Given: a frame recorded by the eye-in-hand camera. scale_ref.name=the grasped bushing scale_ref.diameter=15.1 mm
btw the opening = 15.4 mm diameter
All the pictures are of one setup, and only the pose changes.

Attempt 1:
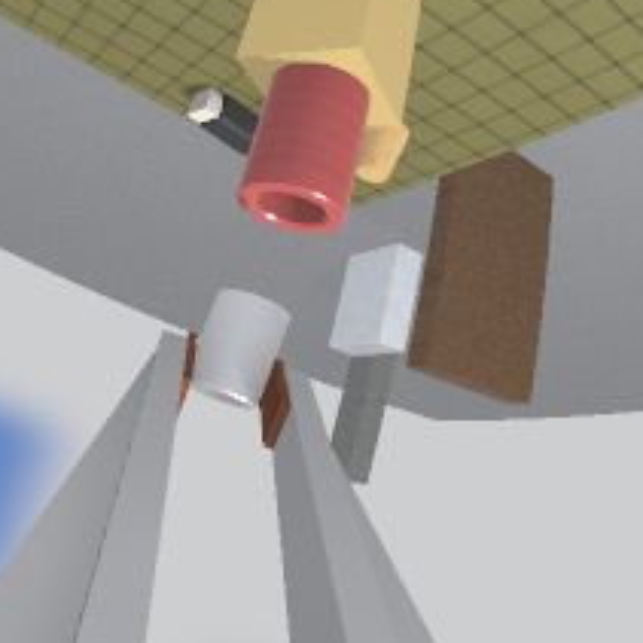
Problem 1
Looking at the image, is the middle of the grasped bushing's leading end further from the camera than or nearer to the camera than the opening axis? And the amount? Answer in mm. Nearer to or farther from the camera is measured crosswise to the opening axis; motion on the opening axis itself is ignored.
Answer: 0 mm
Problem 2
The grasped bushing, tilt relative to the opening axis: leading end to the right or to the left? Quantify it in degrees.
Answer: Right, 5°
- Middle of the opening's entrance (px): (290, 210)

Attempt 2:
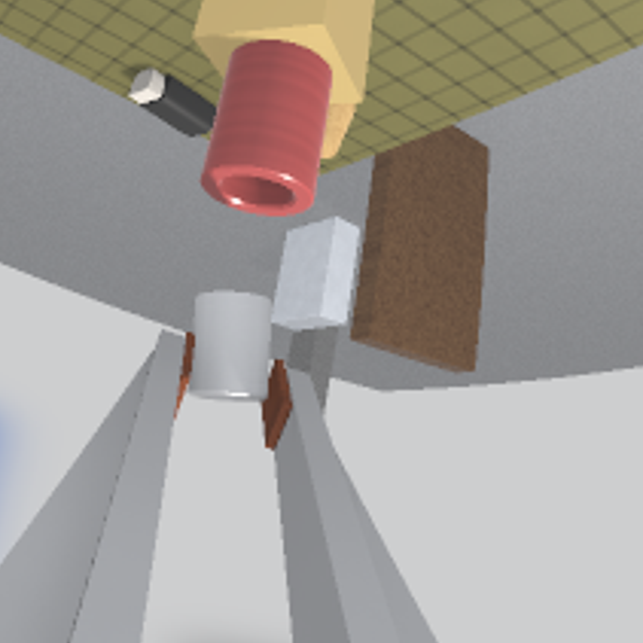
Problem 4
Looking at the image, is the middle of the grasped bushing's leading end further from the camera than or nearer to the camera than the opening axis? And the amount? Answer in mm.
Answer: Further, 4 mm
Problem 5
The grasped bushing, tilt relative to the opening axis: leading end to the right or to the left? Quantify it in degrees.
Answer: Left, 8°
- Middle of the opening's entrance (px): (256, 193)

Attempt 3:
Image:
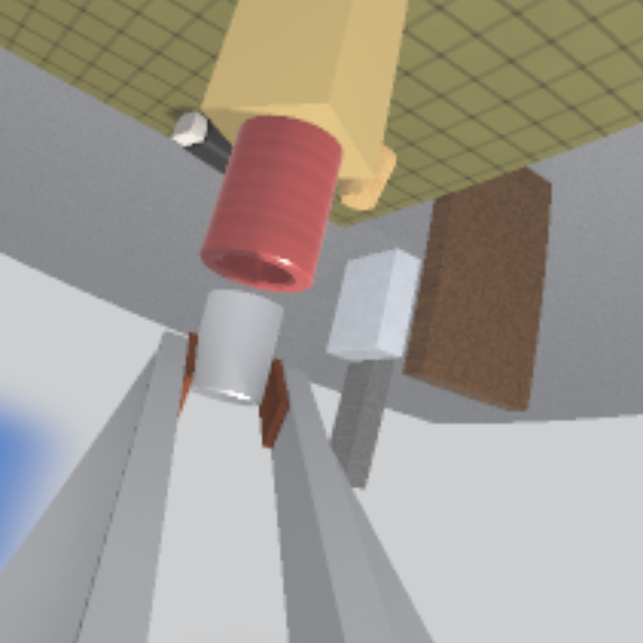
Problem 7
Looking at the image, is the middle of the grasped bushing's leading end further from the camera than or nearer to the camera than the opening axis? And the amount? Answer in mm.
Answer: 0 mm
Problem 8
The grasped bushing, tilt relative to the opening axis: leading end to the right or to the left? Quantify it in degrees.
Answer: Left, 2°
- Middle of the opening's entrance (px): (255, 271)

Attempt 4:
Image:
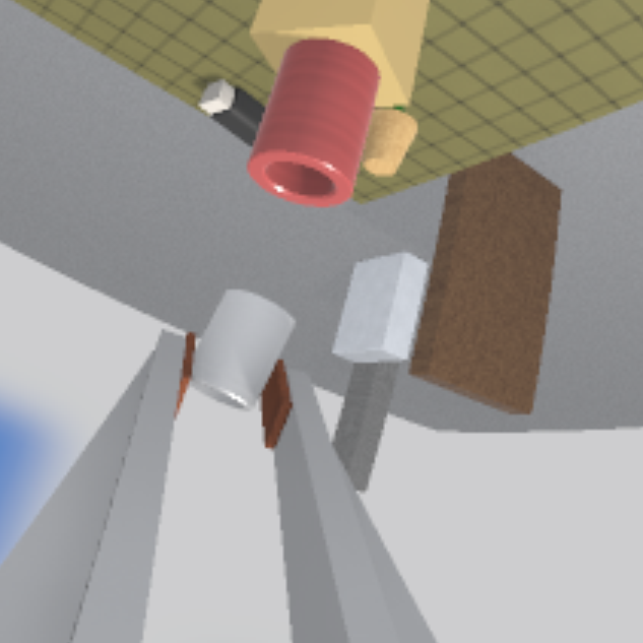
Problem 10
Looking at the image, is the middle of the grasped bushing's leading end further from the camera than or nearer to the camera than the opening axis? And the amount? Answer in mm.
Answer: 0 mm
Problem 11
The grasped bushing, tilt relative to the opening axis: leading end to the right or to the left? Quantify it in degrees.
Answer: Right, 8°
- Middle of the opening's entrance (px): (298, 181)

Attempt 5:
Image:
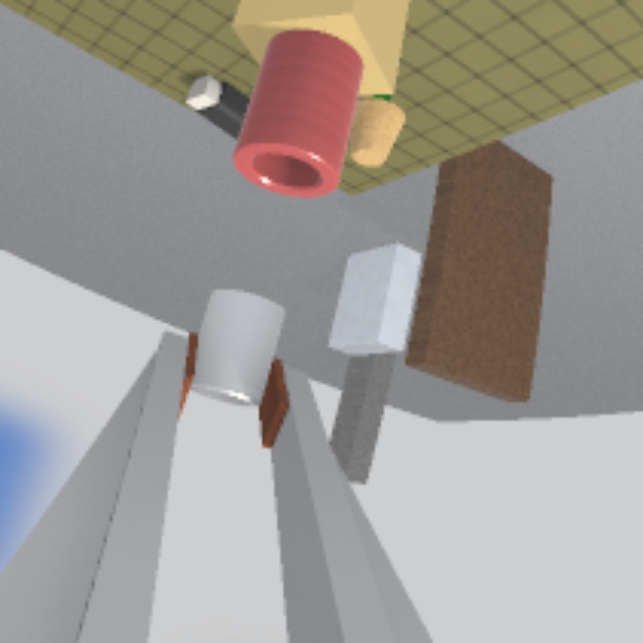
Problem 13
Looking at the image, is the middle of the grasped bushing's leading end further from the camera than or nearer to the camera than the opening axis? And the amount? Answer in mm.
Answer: 0 mm
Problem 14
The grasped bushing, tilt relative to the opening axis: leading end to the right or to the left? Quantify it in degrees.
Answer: 0°
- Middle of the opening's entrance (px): (284, 172)

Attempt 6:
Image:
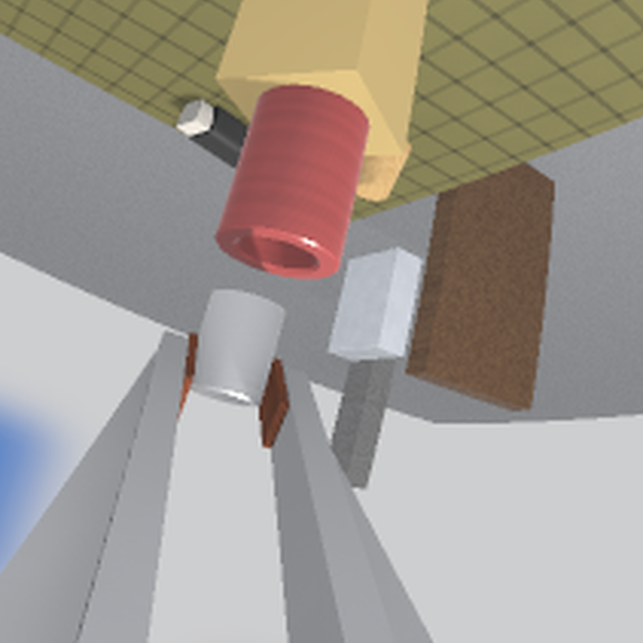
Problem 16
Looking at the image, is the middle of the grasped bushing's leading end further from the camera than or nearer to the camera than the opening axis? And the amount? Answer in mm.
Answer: Further, 14 mm
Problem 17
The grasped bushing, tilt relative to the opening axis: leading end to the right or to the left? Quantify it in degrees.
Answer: 0°
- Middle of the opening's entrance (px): (276, 255)

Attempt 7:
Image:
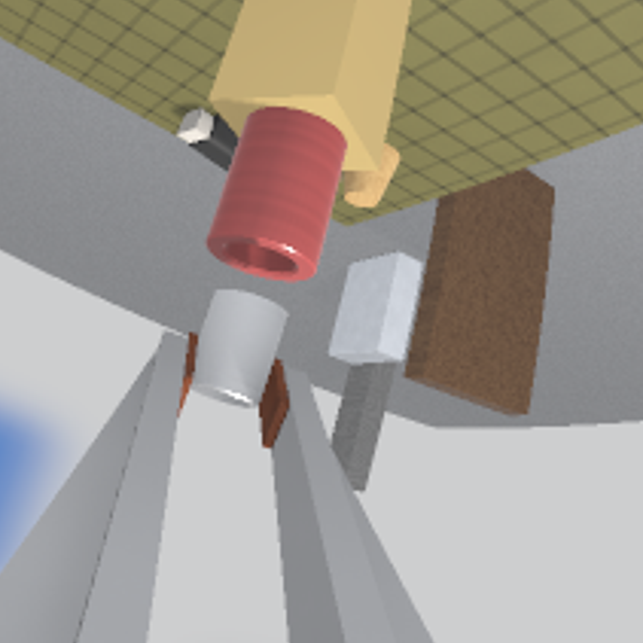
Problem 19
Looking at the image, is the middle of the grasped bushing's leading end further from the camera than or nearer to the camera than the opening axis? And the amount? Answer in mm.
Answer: Nearer, 2 mm
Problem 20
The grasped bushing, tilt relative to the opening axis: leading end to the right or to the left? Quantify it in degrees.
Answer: Right, 2°
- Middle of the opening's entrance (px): (259, 259)

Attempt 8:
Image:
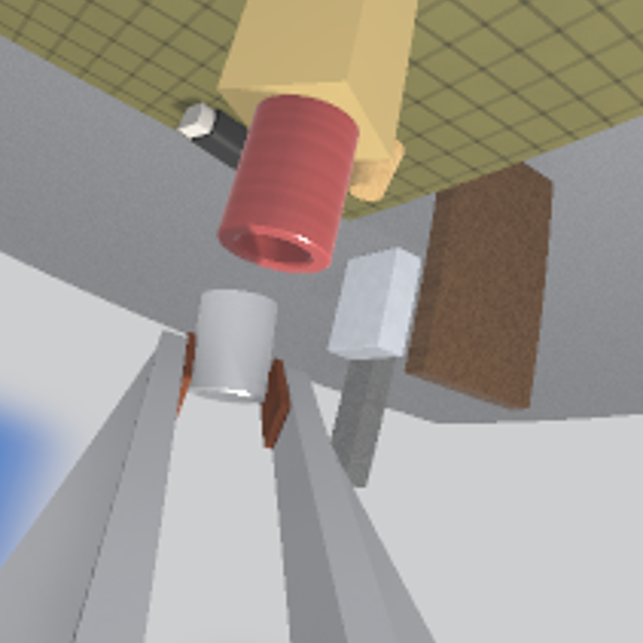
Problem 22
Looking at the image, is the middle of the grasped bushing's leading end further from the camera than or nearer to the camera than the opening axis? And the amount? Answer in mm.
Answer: Further, 3 mm
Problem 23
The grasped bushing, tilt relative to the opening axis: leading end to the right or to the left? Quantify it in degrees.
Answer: Left, 7°
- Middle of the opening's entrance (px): (272, 251)
